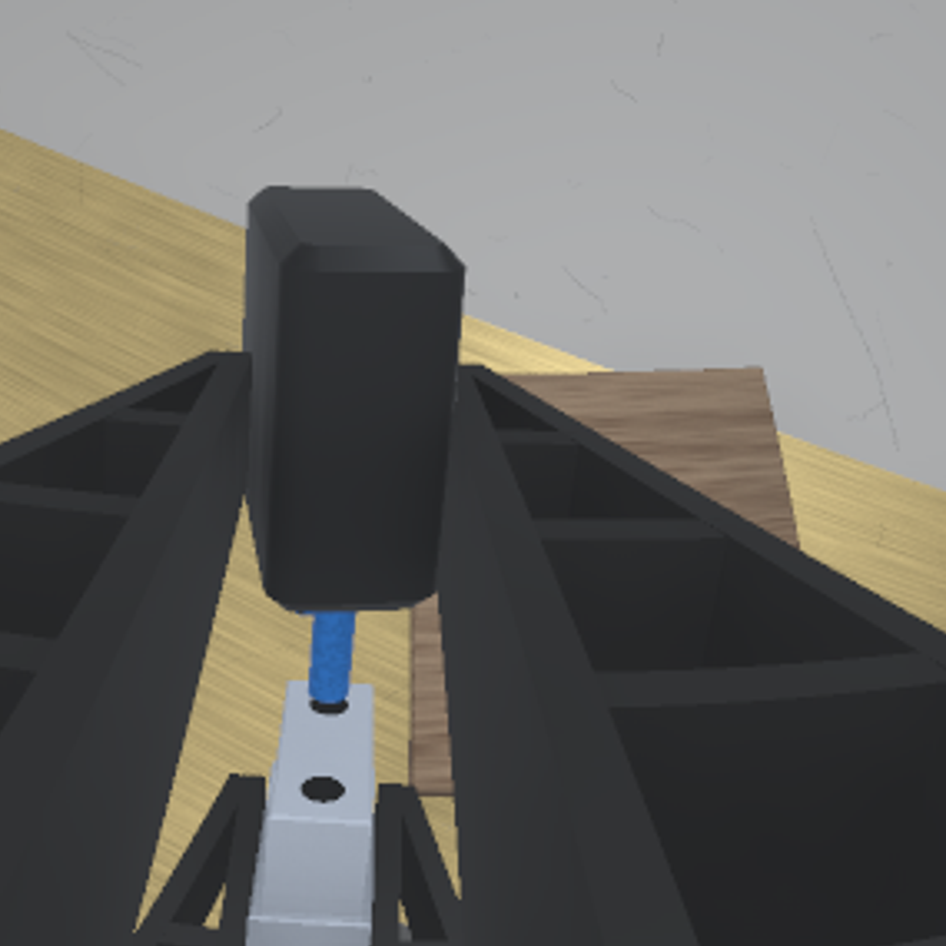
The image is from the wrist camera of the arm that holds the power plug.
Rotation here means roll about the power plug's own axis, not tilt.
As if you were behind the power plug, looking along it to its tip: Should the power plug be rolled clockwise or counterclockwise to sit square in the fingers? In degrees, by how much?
10.4° clockwise

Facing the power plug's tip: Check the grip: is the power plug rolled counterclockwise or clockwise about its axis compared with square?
clockwise

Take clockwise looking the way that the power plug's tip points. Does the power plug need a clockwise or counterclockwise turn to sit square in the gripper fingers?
clockwise
